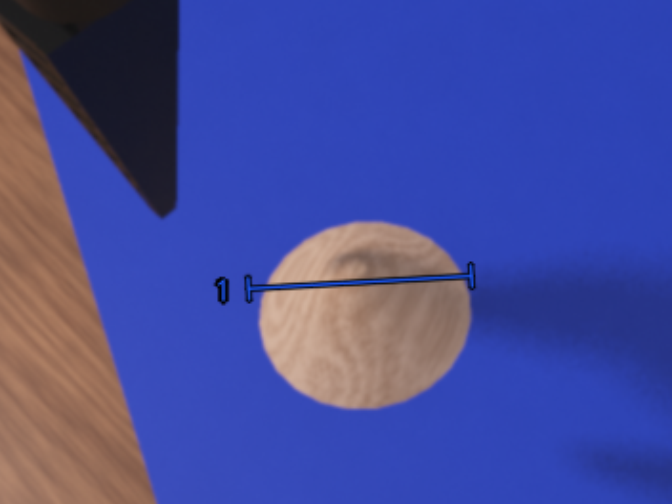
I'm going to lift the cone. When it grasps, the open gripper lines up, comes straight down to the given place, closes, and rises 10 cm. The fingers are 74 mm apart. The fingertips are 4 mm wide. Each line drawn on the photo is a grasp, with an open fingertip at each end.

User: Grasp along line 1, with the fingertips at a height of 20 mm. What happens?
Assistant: It slips out of the fingers as they lift.
